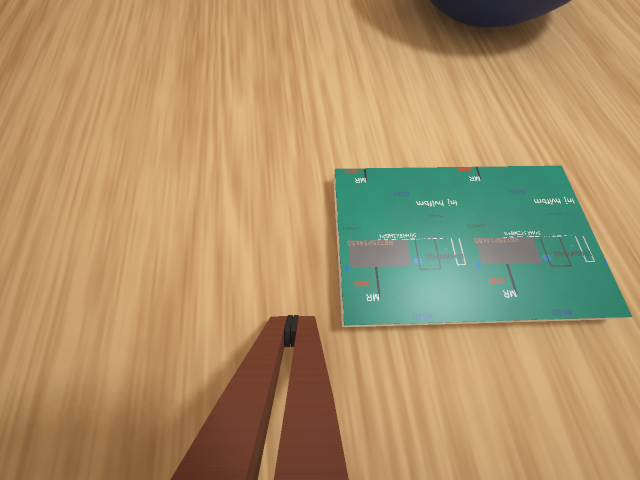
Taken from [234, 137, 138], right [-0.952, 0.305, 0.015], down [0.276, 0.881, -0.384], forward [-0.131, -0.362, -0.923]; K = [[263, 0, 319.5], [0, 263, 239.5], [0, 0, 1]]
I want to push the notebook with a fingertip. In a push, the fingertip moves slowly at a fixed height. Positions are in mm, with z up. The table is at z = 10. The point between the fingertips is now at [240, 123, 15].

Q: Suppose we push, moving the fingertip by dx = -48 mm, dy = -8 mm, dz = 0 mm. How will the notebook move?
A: It slides along with almost no turn.

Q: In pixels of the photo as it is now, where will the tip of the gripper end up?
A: [385, 274]

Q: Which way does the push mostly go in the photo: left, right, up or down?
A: right

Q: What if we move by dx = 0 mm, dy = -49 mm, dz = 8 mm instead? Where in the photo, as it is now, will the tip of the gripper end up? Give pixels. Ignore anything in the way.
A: [265, 221]
